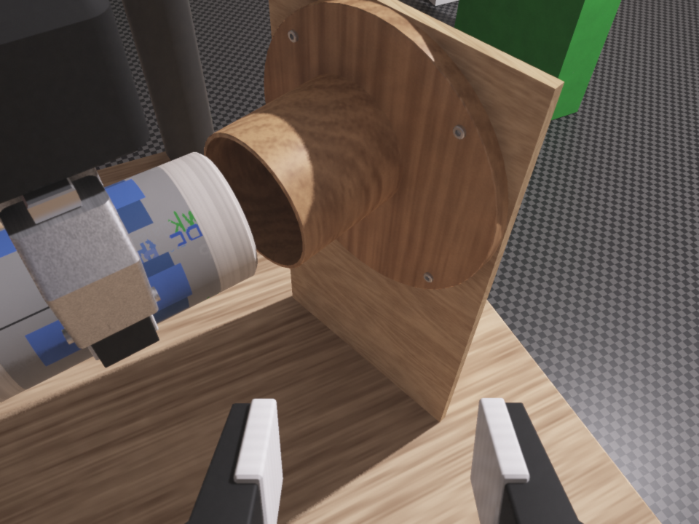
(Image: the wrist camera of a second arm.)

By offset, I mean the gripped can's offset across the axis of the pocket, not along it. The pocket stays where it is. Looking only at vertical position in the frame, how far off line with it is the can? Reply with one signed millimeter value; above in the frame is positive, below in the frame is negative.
+2.4 mm
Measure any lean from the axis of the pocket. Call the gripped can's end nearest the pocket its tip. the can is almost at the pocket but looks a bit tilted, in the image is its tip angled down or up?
its tip is angled down.
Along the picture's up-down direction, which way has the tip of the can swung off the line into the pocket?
Downward
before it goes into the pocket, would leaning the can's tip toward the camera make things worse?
yes
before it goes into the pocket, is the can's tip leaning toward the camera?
yes
